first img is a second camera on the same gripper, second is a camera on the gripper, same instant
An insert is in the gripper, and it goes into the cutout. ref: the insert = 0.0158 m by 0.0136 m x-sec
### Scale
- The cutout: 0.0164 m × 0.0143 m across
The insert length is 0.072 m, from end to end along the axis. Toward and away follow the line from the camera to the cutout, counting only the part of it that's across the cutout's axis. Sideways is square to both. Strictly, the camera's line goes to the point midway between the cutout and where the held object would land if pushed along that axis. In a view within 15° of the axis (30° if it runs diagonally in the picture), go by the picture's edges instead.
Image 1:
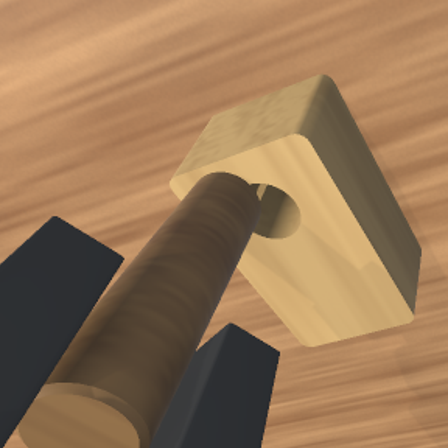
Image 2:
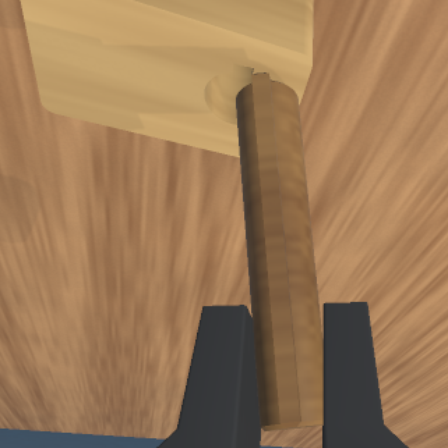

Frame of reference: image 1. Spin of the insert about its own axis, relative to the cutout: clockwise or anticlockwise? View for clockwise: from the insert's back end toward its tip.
Anticlockwise
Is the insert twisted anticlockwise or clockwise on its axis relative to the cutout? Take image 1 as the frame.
Anticlockwise
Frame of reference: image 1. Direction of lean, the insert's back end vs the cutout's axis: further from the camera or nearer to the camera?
Nearer
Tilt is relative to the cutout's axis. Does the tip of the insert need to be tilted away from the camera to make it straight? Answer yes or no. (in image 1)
no
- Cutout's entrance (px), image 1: [267, 212]
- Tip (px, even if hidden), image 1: [227, 203]
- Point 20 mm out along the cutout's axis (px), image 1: [242, 272]
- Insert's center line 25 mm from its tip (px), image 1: [195, 254]
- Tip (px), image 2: [267, 98]
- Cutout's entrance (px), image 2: [236, 100]
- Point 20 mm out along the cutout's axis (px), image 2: [229, 168]
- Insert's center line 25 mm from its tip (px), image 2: [276, 204]
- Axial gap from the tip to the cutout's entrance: 2.6 mm
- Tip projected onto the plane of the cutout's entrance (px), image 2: [267, 90]
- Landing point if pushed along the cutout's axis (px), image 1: [231, 196]
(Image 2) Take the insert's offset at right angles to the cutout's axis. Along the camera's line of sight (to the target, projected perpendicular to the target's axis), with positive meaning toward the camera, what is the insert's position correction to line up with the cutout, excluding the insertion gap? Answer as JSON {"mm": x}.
{"mm": -4.3}
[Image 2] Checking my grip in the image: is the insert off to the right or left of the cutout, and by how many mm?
Right, 6.5 mm
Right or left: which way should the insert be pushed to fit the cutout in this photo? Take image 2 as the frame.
It should be pushed to the left.
